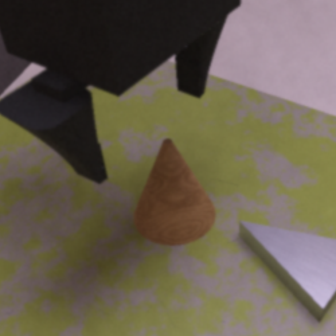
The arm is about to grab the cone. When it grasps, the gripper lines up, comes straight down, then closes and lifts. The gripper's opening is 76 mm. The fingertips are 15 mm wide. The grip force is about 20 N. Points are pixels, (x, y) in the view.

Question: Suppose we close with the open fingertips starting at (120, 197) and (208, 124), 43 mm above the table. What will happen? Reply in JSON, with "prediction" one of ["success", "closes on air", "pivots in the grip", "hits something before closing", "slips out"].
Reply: {"prediction": "success"}
